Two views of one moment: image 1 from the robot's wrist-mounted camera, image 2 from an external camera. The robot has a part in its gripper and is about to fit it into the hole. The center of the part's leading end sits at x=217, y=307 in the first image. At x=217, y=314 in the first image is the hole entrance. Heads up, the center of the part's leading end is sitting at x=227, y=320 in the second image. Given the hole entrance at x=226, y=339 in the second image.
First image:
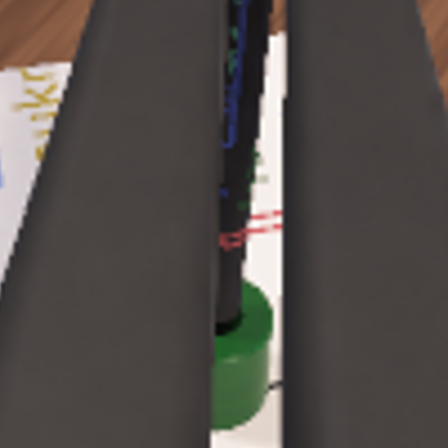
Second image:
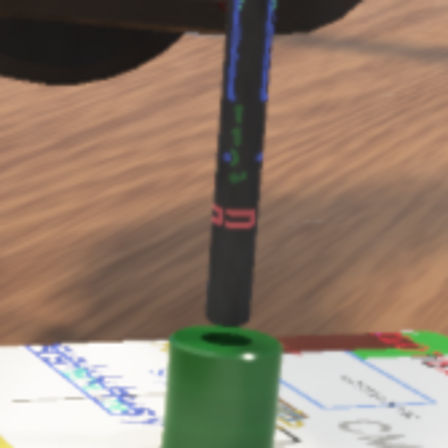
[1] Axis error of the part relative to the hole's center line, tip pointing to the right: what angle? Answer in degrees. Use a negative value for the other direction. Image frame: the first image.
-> -2
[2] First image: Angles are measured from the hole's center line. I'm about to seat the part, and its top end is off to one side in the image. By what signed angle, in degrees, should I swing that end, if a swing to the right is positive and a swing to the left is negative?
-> -2°
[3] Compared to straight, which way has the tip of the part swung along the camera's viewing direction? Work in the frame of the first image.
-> Toward the camera
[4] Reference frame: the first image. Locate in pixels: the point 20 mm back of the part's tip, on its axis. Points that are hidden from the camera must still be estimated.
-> x=233, y=149
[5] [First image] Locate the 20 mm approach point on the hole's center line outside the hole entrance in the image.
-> x=225, y=176
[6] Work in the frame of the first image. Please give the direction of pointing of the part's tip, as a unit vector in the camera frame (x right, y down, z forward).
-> [-0.07, 0.83, 0.56]
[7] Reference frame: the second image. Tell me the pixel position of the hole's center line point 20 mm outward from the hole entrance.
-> x=244, y=132
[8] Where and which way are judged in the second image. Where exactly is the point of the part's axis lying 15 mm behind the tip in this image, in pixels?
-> x=238, y=169
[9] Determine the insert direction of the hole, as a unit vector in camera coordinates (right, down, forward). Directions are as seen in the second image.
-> [-0.07, 0.96, 0.27]
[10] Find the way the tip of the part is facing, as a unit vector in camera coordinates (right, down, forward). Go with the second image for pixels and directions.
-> [-0.06, 0.92, 0.38]
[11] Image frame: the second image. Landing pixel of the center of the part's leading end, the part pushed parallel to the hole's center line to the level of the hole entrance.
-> x=225, y=337
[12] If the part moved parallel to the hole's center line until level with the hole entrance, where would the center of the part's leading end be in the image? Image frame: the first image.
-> x=217, y=318
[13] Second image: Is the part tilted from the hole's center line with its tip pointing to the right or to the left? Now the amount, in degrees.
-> 0°
